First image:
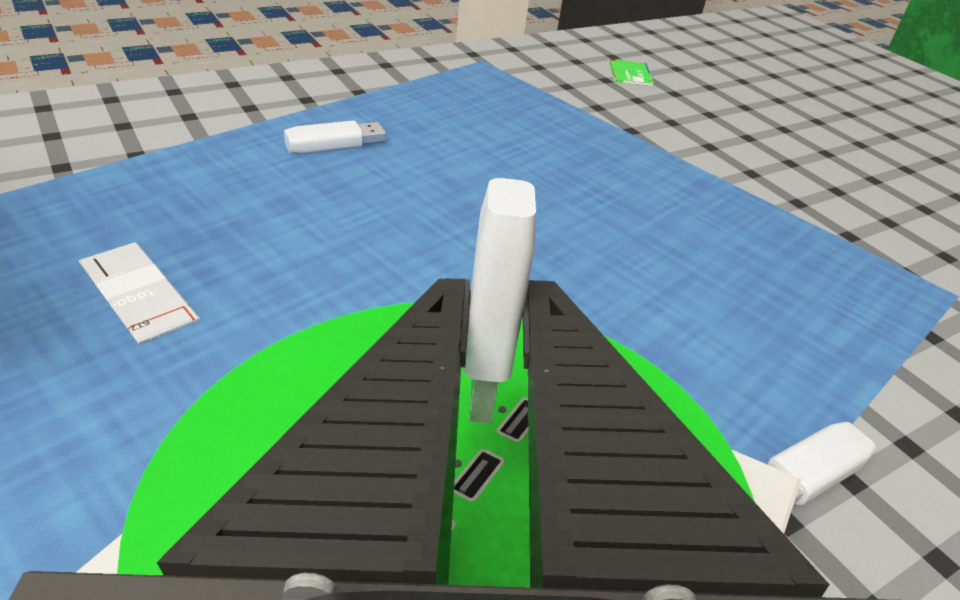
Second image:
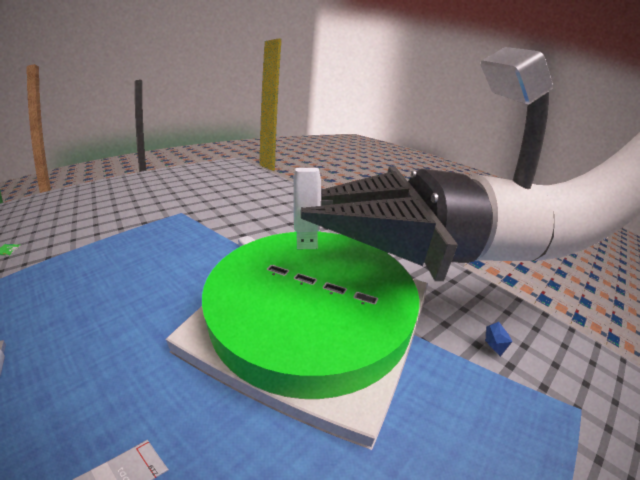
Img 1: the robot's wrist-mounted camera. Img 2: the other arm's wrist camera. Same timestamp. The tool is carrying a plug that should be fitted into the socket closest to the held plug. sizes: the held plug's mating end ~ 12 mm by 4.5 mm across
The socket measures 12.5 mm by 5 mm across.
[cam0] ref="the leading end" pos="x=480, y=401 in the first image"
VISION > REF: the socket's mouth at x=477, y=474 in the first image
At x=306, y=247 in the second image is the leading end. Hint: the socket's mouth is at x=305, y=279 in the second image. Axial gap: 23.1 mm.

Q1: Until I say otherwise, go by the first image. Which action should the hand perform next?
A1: Tilt the plug's tail end 4.7° to the left, pivoting on its leading end. Roll it 30.0° clockwise, as seen from its tail end. Shift the plug 0.7 mm away from the viewer. Then push it straight in.

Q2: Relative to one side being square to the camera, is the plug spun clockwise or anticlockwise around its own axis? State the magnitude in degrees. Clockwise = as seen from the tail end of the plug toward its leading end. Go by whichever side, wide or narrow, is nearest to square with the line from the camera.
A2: 4.3° anticlockwise
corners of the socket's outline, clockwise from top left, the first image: x=482, y=451, x=501, y=460, x=472, y=499, x=452, y=488
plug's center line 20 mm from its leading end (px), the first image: x=492, y=323
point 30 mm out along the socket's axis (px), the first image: x=481, y=373
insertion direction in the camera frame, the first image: [-0.02, 0.80, 0.60]
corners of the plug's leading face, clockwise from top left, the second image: x=296, y=245, x=316, y=245, x=317, y=249, x=296, y=249
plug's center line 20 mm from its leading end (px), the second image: x=306, y=215
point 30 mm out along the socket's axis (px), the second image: x=305, y=237
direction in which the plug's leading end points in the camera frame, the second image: [-0.02, 0.89, 0.45]
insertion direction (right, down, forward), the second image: [-0.04, 0.85, 0.52]
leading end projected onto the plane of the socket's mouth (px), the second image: x=306, y=278
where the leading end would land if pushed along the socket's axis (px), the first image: x=478, y=476
